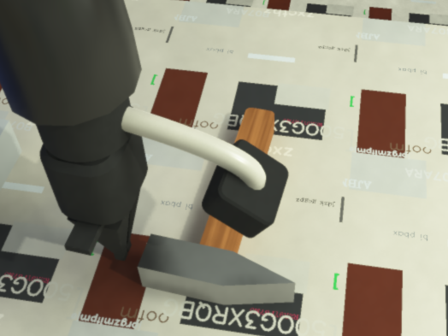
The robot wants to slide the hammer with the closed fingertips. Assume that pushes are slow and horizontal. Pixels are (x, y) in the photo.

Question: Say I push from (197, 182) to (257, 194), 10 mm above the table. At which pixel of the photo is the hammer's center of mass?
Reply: (207, 264)

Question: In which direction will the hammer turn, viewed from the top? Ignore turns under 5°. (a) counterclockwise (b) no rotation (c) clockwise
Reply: c
